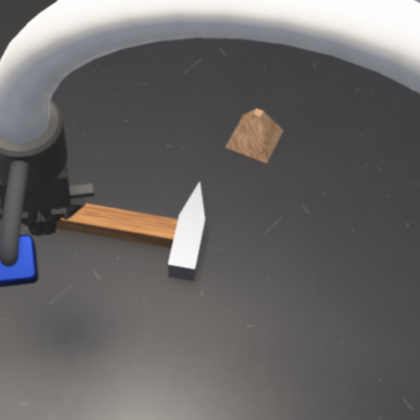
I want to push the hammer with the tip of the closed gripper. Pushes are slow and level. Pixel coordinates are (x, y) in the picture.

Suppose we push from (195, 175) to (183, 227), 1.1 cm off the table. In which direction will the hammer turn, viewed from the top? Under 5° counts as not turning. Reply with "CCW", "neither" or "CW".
CW
